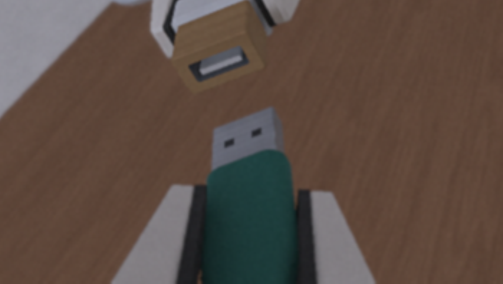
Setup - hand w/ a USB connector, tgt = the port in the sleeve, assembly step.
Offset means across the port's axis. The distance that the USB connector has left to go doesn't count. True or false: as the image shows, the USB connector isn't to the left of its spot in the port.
True
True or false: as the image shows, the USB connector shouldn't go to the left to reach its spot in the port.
False
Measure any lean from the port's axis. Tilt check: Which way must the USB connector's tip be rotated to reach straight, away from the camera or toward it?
The tip must be rotated 3° toward the camera.
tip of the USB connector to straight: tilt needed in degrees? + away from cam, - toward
-3°
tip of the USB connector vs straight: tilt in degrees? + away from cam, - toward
+3°
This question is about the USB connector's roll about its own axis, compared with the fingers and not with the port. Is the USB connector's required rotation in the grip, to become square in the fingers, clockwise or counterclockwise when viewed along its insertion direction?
Clockwise
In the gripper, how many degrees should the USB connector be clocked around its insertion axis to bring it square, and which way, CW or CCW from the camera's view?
26° CW
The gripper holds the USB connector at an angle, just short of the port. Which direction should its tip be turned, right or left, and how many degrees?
Right, 2 degrees
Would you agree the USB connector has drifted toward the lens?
Yes
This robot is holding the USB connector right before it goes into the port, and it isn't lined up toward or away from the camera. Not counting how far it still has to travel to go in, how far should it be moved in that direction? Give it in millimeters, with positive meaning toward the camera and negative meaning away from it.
-3 mm
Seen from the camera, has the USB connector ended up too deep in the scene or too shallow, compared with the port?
Too shallow
